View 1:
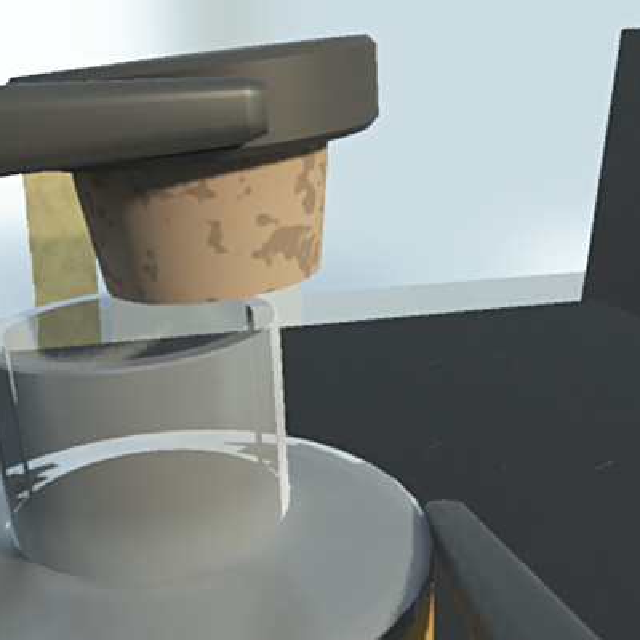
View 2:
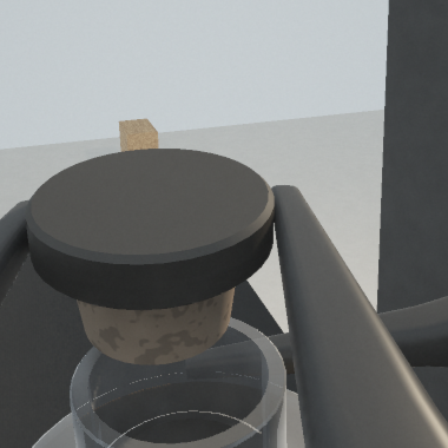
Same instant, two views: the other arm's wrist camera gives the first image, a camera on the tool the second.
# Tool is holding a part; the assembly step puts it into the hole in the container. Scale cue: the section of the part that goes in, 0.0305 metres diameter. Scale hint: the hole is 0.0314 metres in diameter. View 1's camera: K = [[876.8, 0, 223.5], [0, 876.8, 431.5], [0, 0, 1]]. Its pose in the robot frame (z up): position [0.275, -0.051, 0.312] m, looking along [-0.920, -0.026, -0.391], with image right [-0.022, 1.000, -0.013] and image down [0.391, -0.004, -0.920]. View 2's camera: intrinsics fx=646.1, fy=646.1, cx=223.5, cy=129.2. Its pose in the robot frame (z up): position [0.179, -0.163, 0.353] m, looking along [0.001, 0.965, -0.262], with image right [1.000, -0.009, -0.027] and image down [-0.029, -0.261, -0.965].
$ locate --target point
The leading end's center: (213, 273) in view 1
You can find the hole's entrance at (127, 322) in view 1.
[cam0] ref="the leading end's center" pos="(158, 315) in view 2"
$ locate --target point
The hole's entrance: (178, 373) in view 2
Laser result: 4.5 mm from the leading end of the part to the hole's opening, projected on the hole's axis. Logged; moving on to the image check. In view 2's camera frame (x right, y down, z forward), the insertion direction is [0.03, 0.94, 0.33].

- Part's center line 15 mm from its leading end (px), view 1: (198, 150)
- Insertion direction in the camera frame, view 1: [0.08, 0.92, 0.38]
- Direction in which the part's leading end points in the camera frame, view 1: [0.11, 0.91, 0.41]
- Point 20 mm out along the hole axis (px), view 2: (171, 273)
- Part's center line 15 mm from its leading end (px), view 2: (154, 245)
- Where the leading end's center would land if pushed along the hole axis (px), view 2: (159, 334)
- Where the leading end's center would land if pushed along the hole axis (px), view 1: (216, 307)
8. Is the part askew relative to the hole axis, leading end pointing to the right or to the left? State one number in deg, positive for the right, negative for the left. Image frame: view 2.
-1
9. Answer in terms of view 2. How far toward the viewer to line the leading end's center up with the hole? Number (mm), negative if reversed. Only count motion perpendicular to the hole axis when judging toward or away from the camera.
11.3
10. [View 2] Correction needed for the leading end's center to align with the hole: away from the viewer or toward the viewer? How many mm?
11.3 mm toward
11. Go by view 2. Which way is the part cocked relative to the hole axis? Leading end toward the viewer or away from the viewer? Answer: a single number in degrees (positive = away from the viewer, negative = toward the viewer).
2
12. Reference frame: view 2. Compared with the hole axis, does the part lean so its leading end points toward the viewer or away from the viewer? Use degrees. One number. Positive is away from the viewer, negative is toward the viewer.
2
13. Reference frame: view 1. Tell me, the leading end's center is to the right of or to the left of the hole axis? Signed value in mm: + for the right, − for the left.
11.3
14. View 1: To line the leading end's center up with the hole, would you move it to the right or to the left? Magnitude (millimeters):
11.3 mm left
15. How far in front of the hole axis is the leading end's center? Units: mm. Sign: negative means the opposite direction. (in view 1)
-3.1
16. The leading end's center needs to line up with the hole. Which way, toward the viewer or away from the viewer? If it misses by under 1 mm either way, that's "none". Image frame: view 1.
Toward
